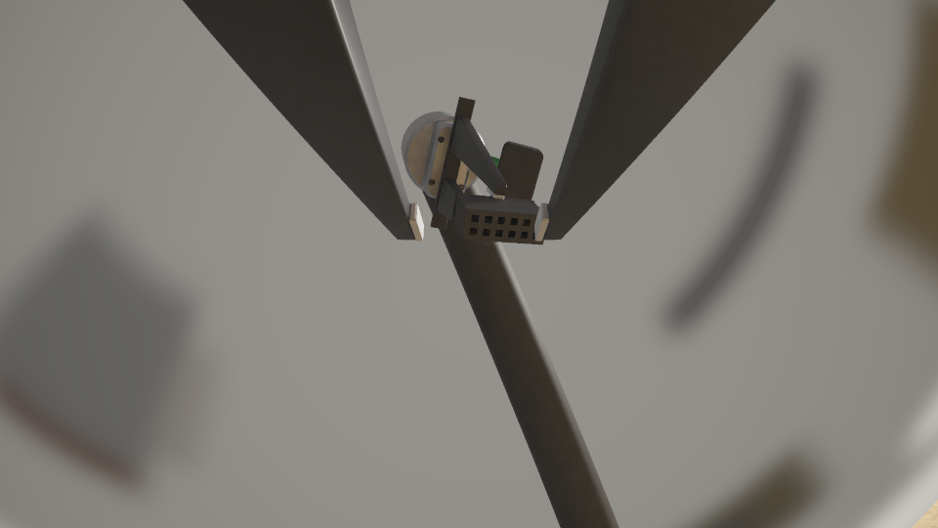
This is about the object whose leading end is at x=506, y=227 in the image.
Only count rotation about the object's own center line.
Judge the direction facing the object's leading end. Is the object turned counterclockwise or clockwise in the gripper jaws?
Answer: counterclockwise
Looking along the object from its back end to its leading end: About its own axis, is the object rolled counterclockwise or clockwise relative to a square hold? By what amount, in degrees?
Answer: clockwise, 4.9°
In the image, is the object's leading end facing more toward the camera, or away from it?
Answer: toward
